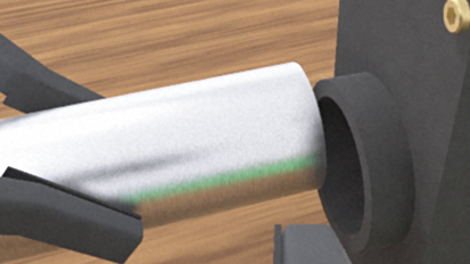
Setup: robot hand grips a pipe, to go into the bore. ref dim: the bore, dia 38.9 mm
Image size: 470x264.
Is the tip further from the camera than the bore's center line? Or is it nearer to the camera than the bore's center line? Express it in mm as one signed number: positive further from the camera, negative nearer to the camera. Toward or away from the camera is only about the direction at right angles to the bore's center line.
17.2
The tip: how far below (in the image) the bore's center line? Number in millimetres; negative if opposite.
-13.0
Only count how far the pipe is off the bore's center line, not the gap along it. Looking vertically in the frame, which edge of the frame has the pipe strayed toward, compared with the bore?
The top edge
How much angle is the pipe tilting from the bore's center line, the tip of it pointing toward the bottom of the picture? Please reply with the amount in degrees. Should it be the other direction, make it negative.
-1
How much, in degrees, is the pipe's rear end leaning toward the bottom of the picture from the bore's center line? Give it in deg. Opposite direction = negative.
1
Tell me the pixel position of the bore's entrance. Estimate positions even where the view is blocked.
[336, 167]
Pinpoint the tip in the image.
[303, 126]
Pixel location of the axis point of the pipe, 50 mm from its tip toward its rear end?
[134, 163]
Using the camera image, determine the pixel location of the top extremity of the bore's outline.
[322, 96]
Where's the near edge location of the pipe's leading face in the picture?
[321, 120]
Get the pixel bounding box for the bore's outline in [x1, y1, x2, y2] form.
[312, 96, 364, 236]
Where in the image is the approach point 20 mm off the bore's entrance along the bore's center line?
[265, 181]
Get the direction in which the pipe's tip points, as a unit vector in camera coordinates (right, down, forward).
[0.95, -0.22, 0.21]
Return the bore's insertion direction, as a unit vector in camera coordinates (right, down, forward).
[0.95, -0.20, 0.22]
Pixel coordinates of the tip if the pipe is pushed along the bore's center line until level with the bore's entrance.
[310, 125]
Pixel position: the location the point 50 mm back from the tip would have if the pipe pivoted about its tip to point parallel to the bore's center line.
[133, 158]
